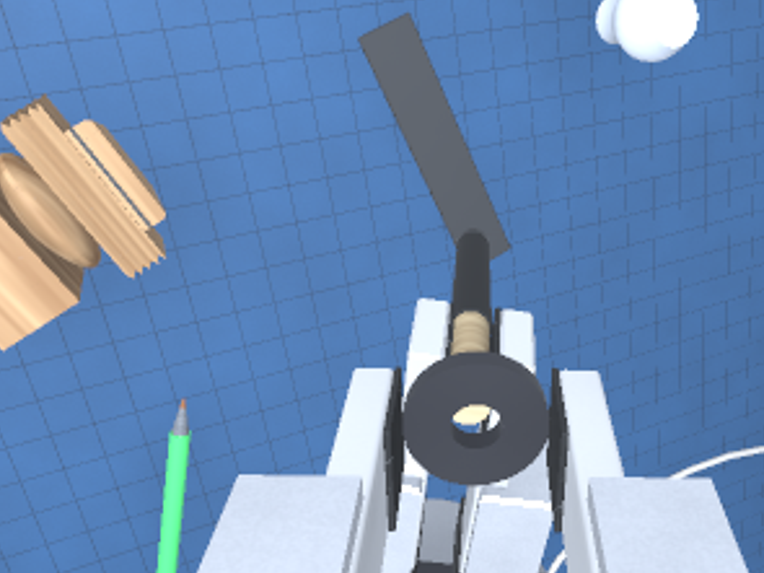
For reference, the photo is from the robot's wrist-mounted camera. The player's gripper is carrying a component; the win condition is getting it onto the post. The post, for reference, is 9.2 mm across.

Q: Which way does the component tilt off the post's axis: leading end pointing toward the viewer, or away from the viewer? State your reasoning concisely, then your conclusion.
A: Leading end at (475, 412)
10 mm back along its center line: (477, 442)
If it were straight, that would be at (475, 438)
The difference has a component of 4.2 px away from the viewer
At about 4.61 px/mm, that's 4.2 / 4.61 = 0.9 mm
Its tail end leans asin(0.9 / 10) = 5° that way, so its leading end points toward the viewer
So: Toward
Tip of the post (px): (468, 404)
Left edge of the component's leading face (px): (403, 412)
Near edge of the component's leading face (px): (477, 350)
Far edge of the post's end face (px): (467, 424)
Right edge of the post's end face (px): (491, 405)
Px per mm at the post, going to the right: 5.0
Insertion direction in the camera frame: [-0.01, -0.37, 0.93]
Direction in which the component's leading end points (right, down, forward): [-0.06, -0.45, 0.89]
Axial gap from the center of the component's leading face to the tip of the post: 1.6 mm
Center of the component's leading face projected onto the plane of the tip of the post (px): (475, 408)
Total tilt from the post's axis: 6°
